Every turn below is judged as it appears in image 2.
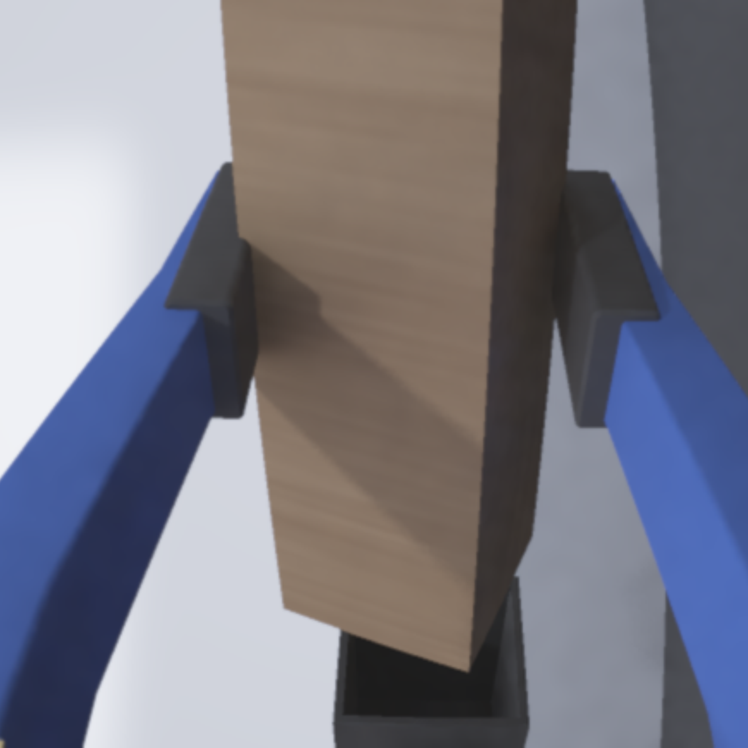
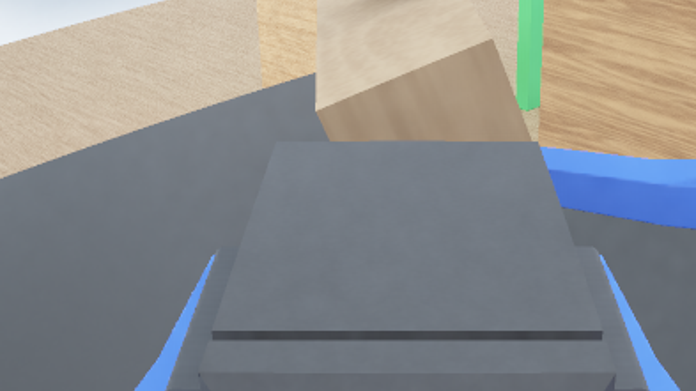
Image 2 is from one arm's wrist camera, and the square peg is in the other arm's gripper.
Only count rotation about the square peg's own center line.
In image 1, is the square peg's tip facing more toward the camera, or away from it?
away
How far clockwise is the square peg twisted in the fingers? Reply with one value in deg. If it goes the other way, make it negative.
-22
